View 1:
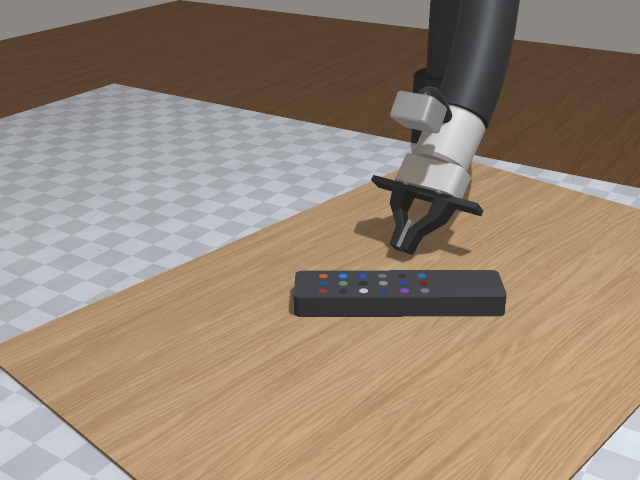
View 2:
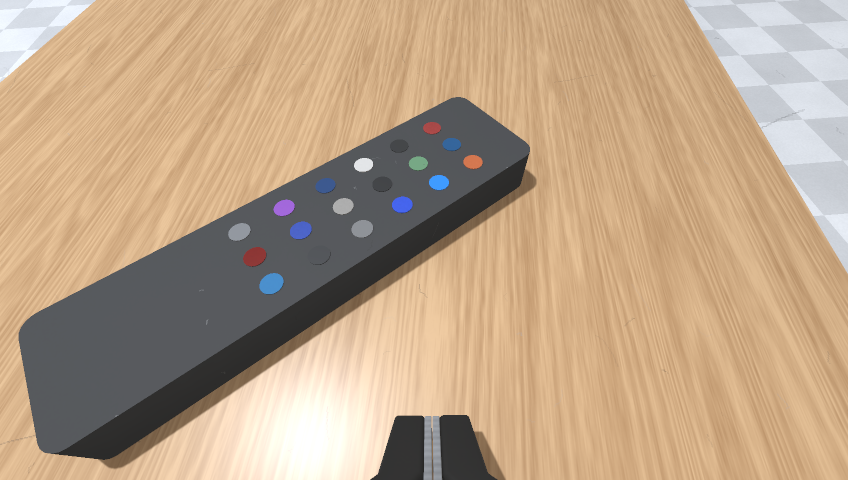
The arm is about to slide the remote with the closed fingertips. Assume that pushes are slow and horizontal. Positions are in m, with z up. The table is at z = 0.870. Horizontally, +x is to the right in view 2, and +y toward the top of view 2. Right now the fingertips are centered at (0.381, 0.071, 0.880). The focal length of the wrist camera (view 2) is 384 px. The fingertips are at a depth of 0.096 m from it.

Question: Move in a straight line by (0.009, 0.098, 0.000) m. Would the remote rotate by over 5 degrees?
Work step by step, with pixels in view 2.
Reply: The push goes from (432, 443) to (453, 161).
In view 2, it goes mostly up.
The center of mass is at (318, 239).
The push's line passes right of the center of mass.
Pushing up, right of the center of mass, turns it counterclockwise.
Answer: Yes

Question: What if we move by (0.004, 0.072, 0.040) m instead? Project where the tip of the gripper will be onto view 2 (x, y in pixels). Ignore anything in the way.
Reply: (442, 123)
